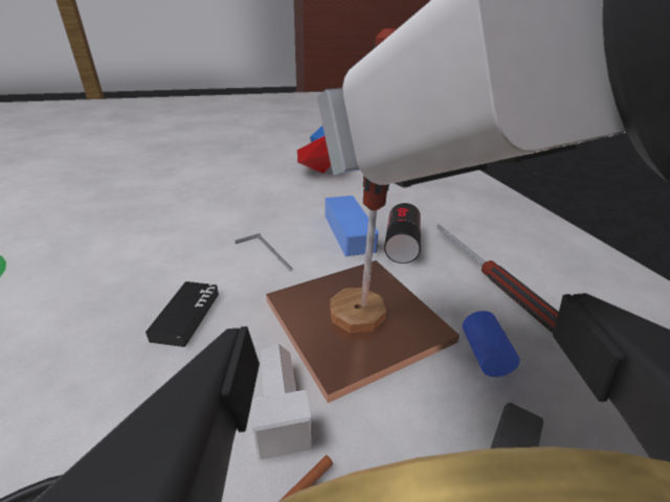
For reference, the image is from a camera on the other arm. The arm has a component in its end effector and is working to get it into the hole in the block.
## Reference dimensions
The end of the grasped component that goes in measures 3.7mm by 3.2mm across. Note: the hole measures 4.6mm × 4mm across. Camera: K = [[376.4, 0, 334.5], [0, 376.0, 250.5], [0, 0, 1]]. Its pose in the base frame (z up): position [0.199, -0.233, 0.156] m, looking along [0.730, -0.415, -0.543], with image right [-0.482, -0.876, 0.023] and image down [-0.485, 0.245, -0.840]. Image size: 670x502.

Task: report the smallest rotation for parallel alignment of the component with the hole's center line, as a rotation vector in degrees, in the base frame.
[-1, 0, 0]
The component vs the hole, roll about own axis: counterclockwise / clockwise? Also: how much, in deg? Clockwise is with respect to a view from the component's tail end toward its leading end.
Can't tell exactly from this view: somewhere between 48° clockwise and 8° counterclockwise. I'd look again from closer, or from another side.
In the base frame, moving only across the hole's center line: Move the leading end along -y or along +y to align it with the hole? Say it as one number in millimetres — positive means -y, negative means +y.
-2
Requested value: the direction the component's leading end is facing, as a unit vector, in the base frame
[0.00, 0.01, -1.00]
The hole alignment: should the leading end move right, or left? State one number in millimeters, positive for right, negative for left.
-3
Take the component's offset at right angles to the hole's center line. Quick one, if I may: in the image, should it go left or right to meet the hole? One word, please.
left
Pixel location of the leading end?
[364, 305]
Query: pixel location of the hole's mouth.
[357, 306]
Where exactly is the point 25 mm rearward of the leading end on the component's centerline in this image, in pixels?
[367, 268]
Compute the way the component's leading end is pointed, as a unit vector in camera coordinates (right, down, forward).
[-0.03, 0.84, 0.54]
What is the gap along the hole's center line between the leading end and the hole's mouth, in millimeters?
3
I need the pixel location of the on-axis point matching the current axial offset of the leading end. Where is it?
[358, 302]
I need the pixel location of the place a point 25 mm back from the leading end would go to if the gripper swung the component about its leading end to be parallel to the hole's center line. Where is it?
[367, 268]
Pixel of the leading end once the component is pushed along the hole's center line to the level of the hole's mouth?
[363, 309]
